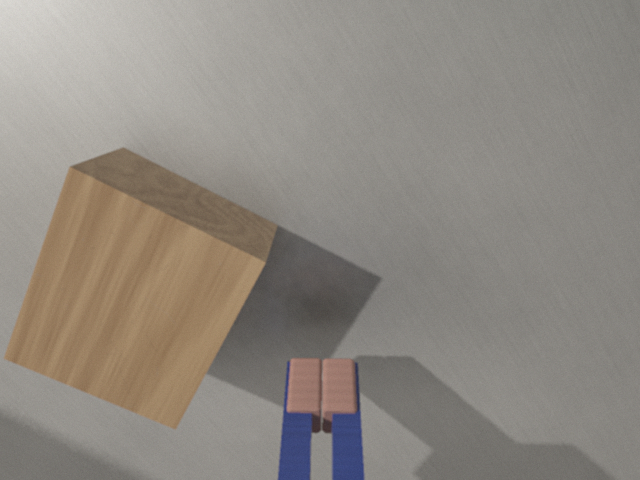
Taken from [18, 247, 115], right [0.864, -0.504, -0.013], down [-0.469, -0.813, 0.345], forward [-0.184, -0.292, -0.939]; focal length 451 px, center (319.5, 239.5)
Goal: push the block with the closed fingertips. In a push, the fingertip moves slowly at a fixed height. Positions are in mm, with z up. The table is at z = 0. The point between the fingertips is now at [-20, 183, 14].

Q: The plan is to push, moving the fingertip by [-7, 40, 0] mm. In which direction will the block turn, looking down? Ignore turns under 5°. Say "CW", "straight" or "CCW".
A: CCW
